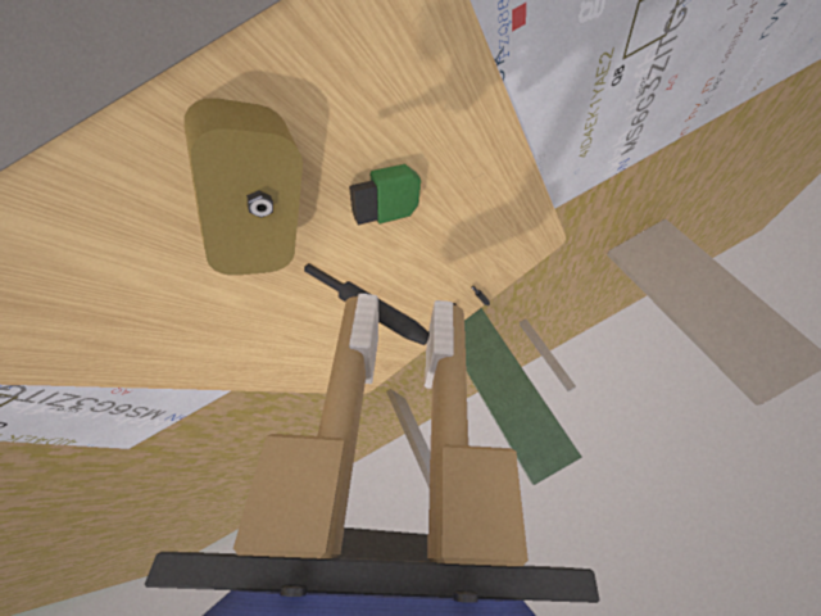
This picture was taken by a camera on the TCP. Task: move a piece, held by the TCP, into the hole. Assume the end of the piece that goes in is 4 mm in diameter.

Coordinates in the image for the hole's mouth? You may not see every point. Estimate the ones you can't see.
(261, 207)
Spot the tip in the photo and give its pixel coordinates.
(306, 267)
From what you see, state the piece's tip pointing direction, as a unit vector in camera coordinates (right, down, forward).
[-0.85, -0.49, 0.20]
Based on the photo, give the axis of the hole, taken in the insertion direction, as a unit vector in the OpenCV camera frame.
[-0.44, -0.77, 0.47]
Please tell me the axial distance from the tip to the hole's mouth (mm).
35 mm
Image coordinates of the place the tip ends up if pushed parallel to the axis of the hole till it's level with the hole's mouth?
(283, 209)
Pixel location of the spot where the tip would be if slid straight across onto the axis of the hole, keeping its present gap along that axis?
(282, 267)
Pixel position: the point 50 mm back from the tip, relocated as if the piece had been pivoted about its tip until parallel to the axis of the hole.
(351, 381)
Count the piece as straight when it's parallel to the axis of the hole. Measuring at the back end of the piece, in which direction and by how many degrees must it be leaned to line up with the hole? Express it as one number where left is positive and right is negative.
+32°
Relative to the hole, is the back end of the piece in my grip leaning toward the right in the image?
Yes
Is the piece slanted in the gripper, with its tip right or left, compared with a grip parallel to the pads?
left
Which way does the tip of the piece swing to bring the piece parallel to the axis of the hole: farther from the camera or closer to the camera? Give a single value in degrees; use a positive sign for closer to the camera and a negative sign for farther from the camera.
-2
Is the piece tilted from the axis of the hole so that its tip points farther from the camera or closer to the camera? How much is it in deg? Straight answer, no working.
closer, 2°
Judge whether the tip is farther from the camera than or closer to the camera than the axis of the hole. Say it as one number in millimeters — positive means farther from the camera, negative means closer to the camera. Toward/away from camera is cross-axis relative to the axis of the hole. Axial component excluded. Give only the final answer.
3
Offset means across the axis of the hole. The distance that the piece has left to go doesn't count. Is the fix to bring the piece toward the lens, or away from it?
Toward the lens, 3 mm.
